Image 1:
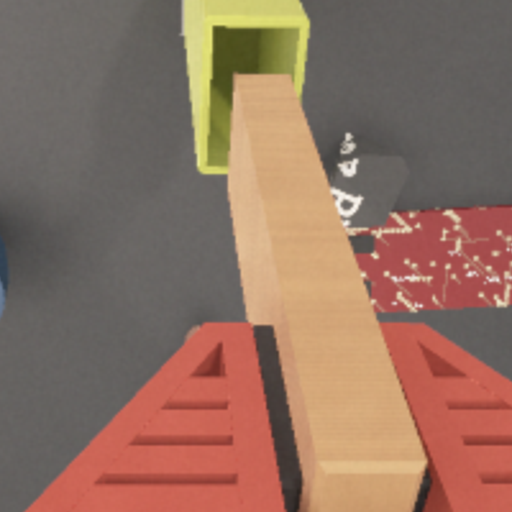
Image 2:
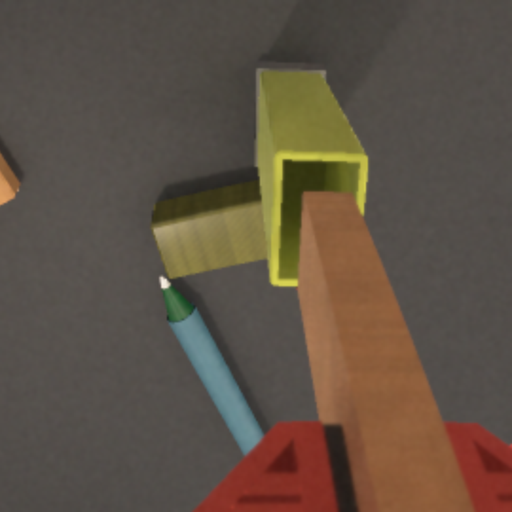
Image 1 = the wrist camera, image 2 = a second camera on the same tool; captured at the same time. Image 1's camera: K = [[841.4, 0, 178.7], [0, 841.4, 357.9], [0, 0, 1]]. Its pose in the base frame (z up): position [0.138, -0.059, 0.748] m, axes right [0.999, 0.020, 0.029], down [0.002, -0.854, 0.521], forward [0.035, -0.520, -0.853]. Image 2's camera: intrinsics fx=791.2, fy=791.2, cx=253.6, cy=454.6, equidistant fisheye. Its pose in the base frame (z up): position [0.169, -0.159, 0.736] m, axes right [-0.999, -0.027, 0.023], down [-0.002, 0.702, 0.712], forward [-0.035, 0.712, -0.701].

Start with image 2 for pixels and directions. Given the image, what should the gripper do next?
It's lined up and straight, so guide it straight in.
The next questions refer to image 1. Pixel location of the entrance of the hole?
(250, 100)
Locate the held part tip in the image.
(256, 130)
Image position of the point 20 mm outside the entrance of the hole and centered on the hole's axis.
(264, 155)
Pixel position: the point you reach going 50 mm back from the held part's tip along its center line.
(304, 331)
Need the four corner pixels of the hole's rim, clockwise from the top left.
(213, 26), (300, 27), (284, 167), (206, 166)
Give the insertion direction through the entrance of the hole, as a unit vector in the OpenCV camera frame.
[-0.03, -0.62, 0.78]
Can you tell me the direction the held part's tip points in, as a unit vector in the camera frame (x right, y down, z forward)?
[-0.02, -0.62, 0.78]
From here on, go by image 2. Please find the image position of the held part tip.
(324, 240)
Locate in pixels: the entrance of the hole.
(317, 222)
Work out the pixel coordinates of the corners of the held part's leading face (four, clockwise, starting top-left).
(306, 193), (347, 195), (340, 285), (301, 284)
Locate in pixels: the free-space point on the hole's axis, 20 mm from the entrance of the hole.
(330, 270)
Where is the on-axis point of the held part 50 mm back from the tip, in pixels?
(371, 421)
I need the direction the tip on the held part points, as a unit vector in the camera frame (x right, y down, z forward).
[-0.03, -0.62, 0.78]
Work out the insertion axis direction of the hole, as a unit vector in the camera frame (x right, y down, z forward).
[-0.03, -0.62, 0.78]
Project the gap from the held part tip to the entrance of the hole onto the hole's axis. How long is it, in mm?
9.9 mm
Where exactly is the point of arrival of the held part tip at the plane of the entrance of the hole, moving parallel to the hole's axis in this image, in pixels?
(318, 218)
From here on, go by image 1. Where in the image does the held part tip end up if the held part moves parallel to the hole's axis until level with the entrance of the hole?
(250, 104)
